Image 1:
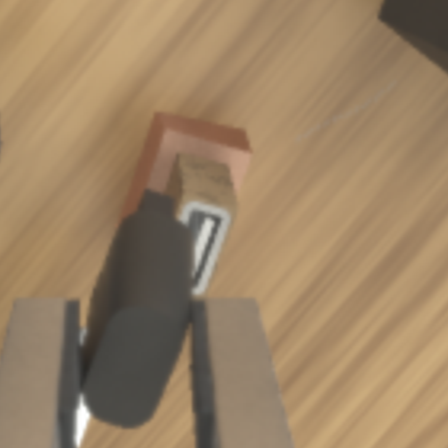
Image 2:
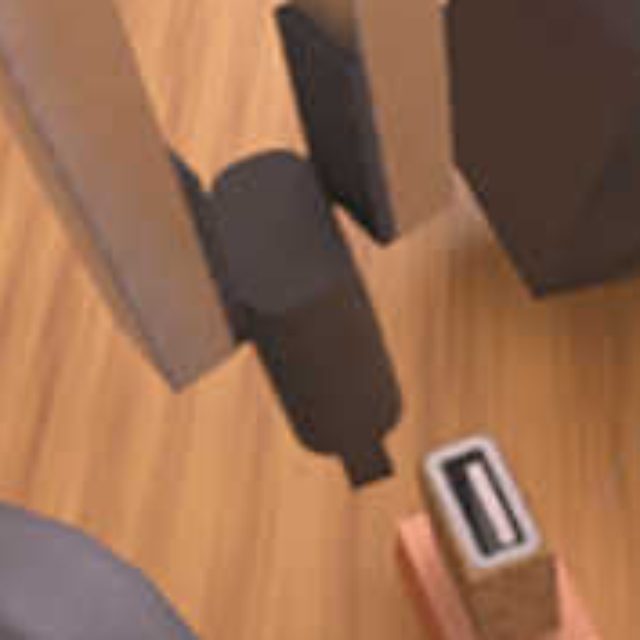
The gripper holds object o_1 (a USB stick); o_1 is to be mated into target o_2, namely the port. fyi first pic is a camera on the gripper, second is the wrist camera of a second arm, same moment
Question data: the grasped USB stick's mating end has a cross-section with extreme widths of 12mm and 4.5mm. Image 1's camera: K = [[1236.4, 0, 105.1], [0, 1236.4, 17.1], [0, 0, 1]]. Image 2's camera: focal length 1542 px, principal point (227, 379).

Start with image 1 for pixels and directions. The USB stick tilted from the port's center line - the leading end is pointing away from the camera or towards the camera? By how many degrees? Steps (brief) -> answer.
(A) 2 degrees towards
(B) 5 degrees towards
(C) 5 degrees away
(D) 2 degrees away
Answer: Leading end at (146, 228)
30 mm back along its center line: (133, 351)
If it were straight, that would be at (153, 343)
The difference has a component of 6.6 px away from the camera
At about 7.61 px/mm, that's 6.6 / 7.61 = 0.9 mm
Its rear end leans asin(0.9 / 30) = 2° that way, so its leading end points towards the camera
Answer: A
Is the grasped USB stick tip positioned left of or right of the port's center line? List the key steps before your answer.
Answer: Leading end at (146, 228), port at (194, 248)
Gap along the axis ≈ 10.2 mm
Pushed straight in, it lands at (144, 197)
Its miss has a component of 45.0 px left
Scale that way ≈ 6.75 px/mm
Offset = 45.0 / 6.75 = 6.7 mm
Answer: left
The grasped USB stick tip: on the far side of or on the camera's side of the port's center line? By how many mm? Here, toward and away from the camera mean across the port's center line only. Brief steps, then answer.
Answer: Image 1: leading end at (146, 228), port at (194, 248)
Image 2: leading end at (356, 434), port at (481, 501)
Let g be the gap along the axis, d the offset away from image 1's camera, and s the offset to the right in image 1
s ≈ -6.7 mm
In image 1 it looks -3.6 mm out along the axis: 0.46 g + 0.89 d + 0.03 s = -3.6
In image 2 it looks 8.2 mm out along the axis: 0.53 g - 0.68 d + 0.51 s = 8.2
Solving: g = 10.2 mm, d = -9.1 mm
Answer: camera's side, 9.1 mm
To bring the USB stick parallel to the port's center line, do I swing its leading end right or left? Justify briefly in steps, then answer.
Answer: Leading end at (146, 228)
30 mm back along its center line: (133, 351)
If it were straight, that would be at (153, 343)
The difference has a component of 20.6 px left
At about 8.59 px/mm, that's 20.6 / 8.59 = 2.4 mm
Its rear end leans asin(2.4 / 30) = 5° that way, so its leading end points right
Answer: left
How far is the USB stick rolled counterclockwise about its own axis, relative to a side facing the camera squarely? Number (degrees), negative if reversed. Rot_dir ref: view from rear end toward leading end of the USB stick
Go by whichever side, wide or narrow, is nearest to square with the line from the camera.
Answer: -14
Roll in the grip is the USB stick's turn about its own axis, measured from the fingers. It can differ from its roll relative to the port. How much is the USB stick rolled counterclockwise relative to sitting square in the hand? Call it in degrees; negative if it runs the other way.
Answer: -20
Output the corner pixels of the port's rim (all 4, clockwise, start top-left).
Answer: (192, 208), (222, 216), (197, 288), (167, 279)
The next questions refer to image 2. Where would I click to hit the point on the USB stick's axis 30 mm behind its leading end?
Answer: (285, 252)
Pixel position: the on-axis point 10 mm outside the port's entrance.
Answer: (472, 445)
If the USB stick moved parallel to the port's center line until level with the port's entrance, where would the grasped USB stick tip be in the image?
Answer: (371, 490)
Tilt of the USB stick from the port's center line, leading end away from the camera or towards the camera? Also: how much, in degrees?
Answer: away, 4 degrees
